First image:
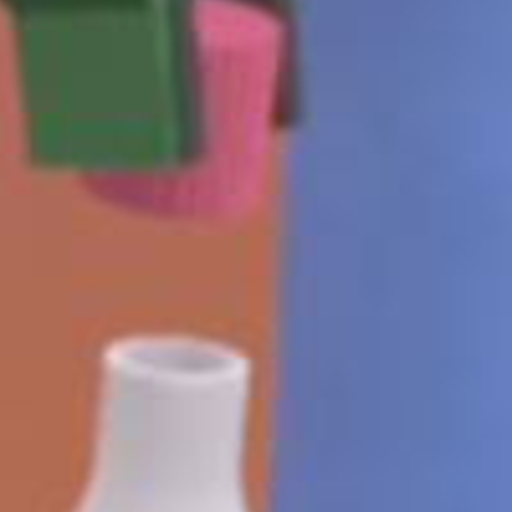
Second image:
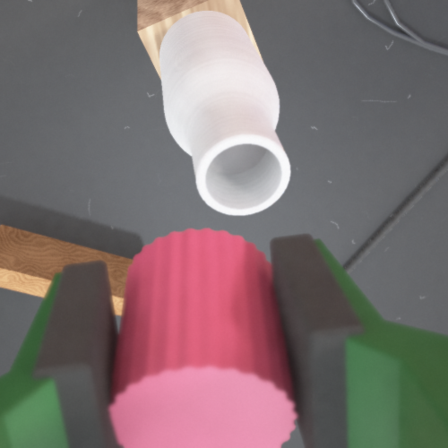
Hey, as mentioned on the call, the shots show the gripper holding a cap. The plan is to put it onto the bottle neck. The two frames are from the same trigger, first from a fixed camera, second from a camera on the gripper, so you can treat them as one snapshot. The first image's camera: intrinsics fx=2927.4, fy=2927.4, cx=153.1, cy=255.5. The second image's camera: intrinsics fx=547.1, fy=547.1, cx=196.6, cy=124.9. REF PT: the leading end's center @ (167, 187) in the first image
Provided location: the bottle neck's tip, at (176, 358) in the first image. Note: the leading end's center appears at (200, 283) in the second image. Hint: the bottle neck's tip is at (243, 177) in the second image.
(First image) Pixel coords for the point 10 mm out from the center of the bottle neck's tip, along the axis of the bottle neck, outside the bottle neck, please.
(181, 293)
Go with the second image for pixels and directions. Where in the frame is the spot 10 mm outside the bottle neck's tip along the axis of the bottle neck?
(251, 203)
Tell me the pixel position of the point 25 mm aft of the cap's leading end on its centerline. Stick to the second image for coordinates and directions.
(201, 423)
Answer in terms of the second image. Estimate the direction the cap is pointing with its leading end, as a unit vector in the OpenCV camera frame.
[0.00, -0.54, 0.84]
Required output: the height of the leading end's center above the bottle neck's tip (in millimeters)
28 mm
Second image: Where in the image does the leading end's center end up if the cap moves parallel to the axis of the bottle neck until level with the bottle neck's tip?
(187, 192)
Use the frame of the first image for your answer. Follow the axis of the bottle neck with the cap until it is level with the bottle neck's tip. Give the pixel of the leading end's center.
(152, 379)
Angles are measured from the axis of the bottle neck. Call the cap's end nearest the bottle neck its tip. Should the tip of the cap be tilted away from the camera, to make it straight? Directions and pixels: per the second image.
Yes
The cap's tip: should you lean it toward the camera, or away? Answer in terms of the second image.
away
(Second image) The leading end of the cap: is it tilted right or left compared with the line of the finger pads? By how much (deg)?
Right, 5.5°
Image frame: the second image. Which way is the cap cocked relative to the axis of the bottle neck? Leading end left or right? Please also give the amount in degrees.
Right, 6.1°
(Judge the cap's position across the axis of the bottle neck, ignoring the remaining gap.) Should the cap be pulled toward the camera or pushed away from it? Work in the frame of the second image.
pulled
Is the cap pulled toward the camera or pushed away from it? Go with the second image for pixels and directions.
pushed
